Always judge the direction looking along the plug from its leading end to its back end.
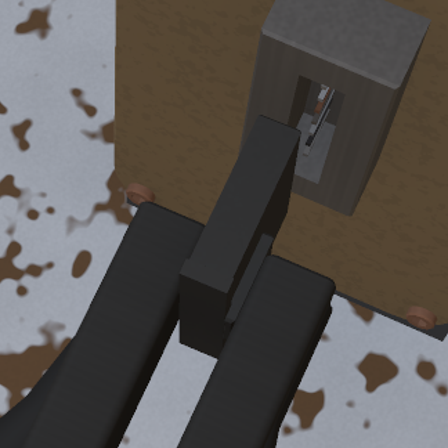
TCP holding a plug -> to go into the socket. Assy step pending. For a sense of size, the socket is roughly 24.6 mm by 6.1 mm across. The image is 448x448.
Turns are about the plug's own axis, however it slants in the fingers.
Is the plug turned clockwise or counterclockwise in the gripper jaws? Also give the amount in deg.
2° clockwise
